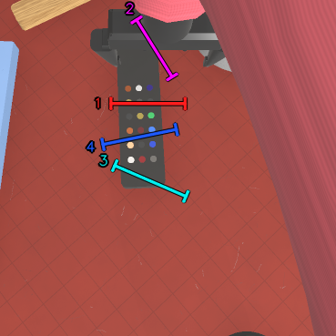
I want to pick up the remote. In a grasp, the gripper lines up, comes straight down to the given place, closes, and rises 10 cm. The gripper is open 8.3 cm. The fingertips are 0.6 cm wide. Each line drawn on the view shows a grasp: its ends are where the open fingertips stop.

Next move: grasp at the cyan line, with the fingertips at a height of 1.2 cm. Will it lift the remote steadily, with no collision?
No.
